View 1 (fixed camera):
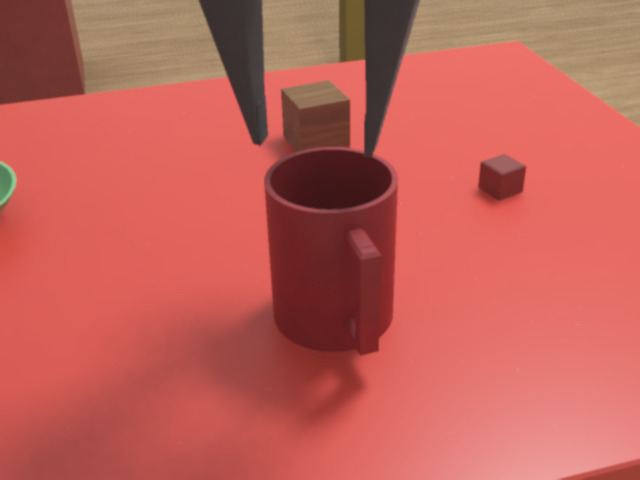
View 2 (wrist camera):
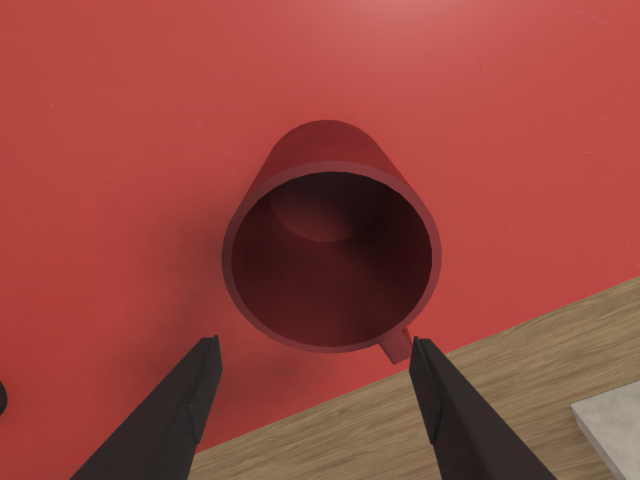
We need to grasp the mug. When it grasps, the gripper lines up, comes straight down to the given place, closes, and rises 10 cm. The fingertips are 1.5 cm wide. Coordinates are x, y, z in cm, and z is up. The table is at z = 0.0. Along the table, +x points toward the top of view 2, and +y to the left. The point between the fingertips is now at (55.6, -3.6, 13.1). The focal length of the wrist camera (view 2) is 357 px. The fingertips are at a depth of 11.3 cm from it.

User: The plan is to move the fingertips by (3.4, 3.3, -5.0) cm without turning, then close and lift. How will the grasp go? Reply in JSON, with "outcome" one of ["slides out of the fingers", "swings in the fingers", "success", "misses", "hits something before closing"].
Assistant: {"outcome": "success"}

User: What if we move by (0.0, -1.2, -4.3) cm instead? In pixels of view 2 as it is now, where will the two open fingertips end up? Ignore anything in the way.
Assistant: (274, 279) and (416, 280)

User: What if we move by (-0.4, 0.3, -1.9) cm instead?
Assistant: (227, 323) and (390, 324)
